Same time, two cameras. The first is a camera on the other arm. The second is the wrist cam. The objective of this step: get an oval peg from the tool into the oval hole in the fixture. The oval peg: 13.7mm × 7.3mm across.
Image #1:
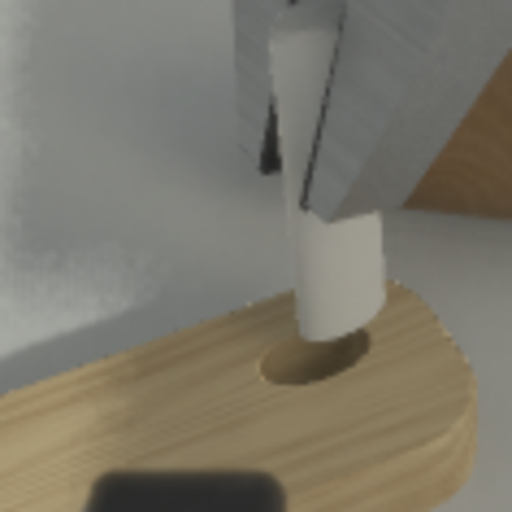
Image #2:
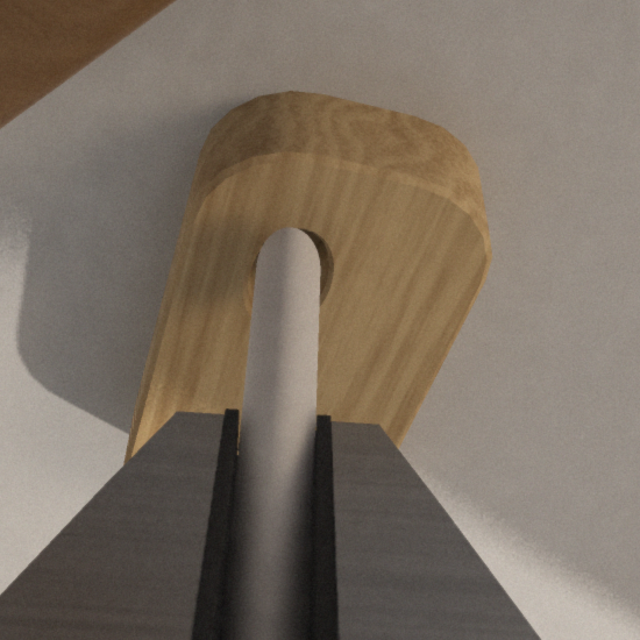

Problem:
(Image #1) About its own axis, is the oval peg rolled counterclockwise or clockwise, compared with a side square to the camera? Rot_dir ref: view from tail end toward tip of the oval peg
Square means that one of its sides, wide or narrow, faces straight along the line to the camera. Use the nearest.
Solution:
counterclockwise

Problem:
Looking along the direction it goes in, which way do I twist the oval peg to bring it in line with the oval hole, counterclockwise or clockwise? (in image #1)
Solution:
Twist it 12.0° clockwise.

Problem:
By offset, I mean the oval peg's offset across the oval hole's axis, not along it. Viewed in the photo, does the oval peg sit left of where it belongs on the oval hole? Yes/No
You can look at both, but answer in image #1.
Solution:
No

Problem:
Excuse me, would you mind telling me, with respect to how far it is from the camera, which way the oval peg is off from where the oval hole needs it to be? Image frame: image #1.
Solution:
Too far from the camera

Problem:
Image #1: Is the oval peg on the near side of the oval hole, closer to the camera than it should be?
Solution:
No

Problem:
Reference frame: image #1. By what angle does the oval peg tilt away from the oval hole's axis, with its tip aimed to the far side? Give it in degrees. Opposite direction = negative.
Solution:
0.3

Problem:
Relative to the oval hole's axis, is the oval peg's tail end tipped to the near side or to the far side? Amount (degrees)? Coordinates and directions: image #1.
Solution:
near side, 0.3 degrees
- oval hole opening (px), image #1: (313, 353)
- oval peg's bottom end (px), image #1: (343, 318)
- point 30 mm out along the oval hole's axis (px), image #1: (301, 188)
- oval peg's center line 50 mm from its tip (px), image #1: (318, 22)
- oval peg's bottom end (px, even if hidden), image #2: (288, 267)
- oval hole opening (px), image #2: (287, 281)
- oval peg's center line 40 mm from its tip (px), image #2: (267, 592)
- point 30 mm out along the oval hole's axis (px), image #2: (275, 492)
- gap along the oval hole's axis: 0.34 cm
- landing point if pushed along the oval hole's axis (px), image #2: (289, 247)
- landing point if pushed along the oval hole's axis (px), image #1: (344, 335)
